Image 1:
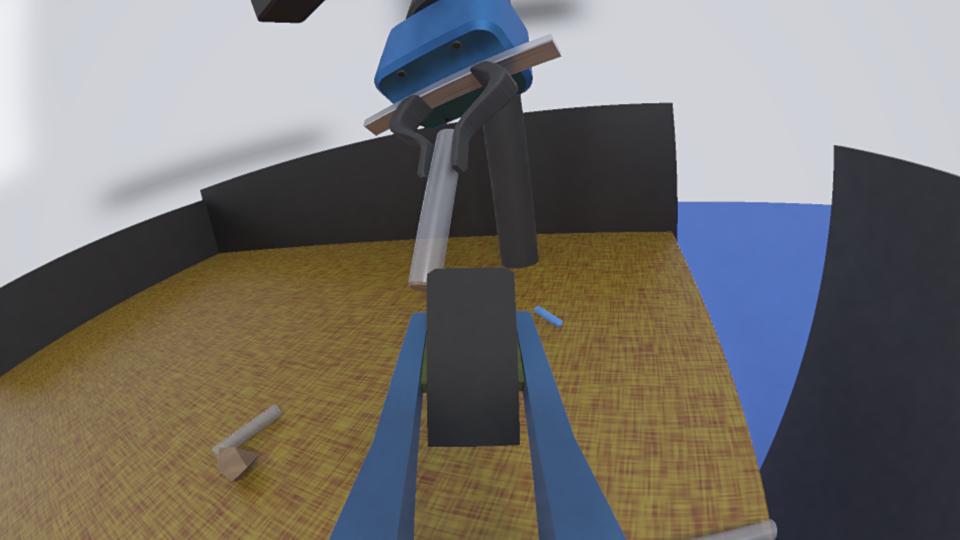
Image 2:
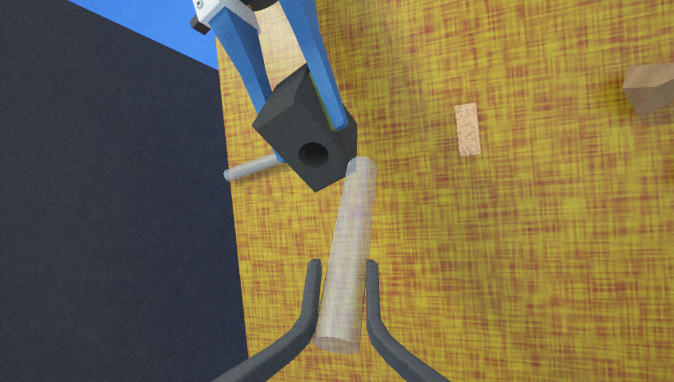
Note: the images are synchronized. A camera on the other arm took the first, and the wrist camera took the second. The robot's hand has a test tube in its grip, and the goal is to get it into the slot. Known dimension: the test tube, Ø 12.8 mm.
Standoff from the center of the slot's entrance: 3 mm
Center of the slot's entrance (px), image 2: (313,155)
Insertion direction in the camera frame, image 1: [0.02, 0.96, -0.27]
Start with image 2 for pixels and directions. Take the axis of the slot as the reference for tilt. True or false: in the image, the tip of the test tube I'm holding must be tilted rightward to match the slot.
False
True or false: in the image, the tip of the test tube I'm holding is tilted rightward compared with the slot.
True
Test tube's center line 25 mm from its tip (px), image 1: (433,230)
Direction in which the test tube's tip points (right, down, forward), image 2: [0.15, -0.69, 0.70]
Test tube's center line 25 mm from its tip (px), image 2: (355,209)
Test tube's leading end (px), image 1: (423,288)
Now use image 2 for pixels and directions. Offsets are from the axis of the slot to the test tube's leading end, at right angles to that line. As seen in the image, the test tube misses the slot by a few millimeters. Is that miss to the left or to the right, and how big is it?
To the right, 22 mm
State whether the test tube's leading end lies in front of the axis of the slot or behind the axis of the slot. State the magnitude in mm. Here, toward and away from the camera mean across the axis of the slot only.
1 mm behind
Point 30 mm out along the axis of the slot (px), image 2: (303,200)
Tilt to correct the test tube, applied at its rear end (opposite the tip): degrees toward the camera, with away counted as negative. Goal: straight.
7°
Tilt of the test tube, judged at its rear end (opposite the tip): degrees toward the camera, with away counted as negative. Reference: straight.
-7°
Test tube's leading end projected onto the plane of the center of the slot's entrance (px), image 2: (362,162)
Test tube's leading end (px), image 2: (362,166)
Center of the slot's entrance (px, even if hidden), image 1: (465,287)
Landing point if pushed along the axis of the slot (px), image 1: (423,297)
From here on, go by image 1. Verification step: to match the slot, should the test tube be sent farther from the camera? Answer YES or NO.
NO
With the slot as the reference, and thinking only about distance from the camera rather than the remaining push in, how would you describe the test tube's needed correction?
Closer to the camera
